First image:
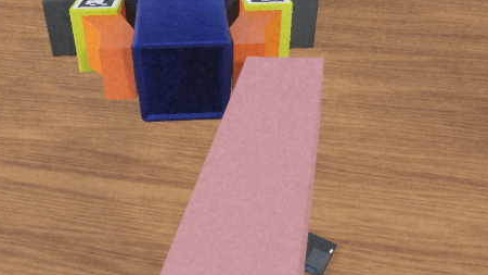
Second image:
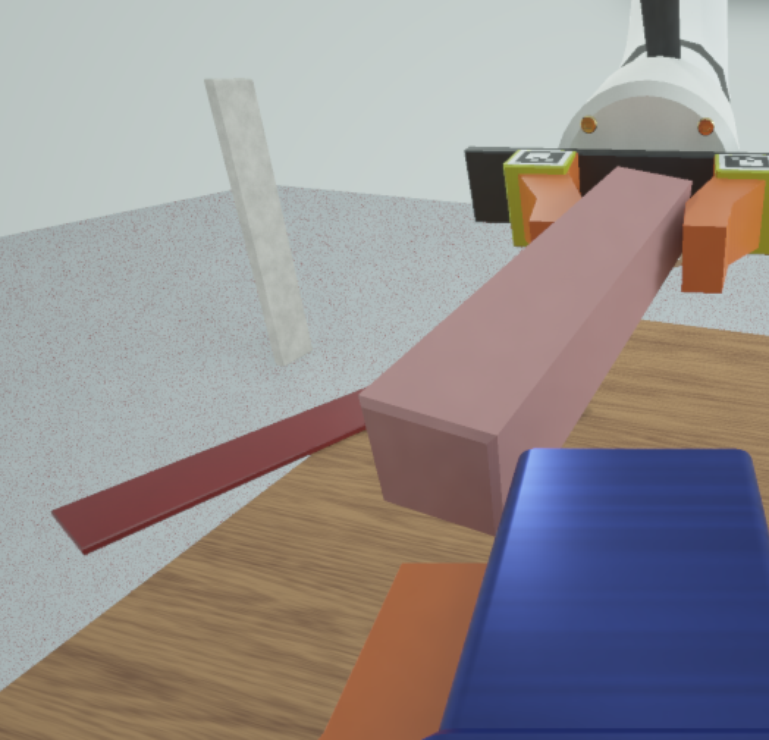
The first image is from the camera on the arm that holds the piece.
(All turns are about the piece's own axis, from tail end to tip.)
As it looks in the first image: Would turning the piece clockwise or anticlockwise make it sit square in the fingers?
clockwise
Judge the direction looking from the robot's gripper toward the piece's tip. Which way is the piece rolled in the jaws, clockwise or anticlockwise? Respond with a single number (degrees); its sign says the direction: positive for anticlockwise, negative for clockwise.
5
